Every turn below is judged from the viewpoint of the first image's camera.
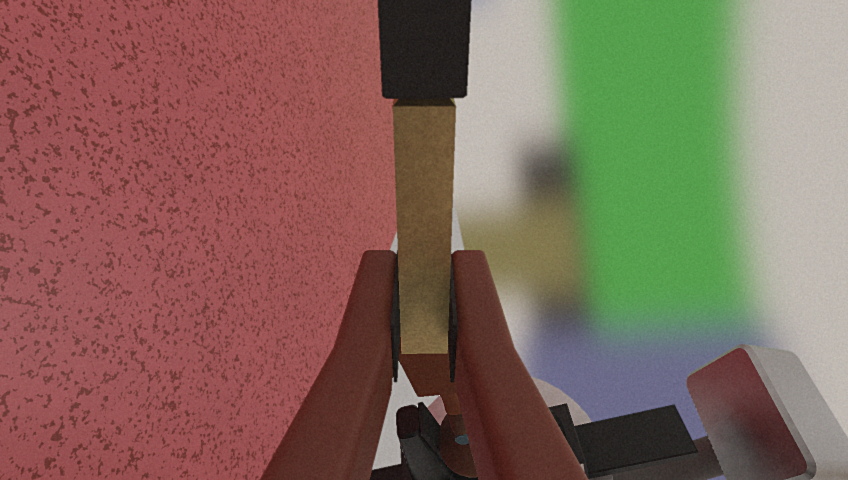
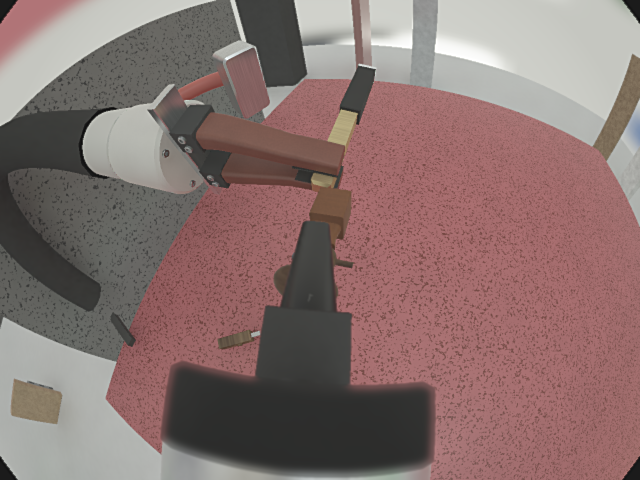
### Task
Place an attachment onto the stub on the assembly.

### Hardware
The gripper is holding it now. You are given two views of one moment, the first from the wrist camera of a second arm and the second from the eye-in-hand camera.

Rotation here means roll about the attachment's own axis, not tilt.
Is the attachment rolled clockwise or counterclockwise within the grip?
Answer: clockwise

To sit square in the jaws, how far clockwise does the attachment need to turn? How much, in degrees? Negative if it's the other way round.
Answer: -9
